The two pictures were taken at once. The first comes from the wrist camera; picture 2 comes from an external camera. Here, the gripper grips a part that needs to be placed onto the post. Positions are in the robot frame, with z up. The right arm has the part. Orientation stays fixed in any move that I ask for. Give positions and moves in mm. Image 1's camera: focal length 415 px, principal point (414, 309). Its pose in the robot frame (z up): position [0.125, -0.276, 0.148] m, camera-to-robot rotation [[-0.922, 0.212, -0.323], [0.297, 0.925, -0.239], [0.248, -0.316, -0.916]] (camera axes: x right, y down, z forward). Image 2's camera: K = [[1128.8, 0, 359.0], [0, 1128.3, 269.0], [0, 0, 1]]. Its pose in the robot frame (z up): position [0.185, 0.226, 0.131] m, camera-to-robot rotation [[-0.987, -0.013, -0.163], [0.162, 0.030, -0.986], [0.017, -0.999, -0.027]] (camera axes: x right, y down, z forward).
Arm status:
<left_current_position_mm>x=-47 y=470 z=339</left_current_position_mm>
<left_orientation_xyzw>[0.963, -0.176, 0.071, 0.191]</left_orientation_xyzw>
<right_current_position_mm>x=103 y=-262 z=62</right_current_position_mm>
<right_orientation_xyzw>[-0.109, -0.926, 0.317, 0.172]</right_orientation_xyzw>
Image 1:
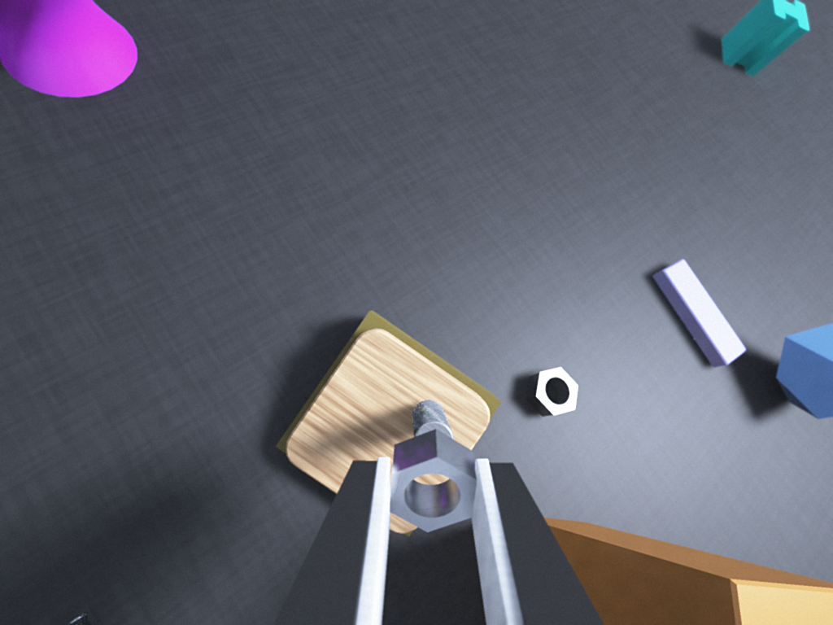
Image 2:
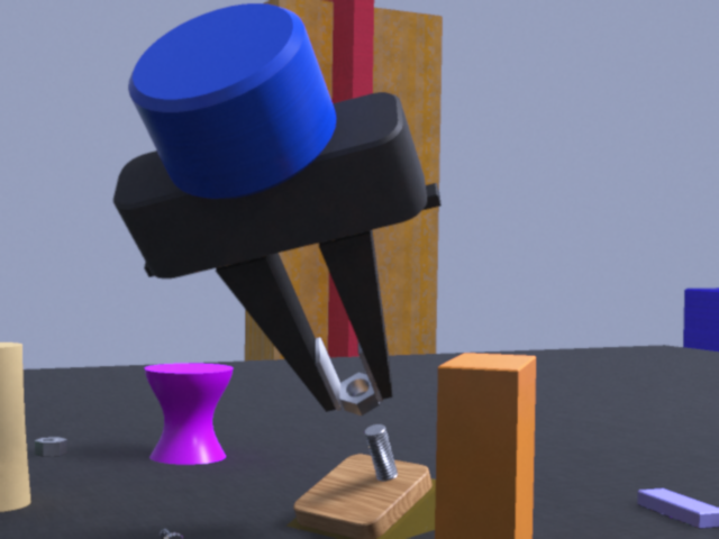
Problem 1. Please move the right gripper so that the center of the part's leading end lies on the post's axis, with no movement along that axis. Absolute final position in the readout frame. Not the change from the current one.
x=101 y=-261 z=62
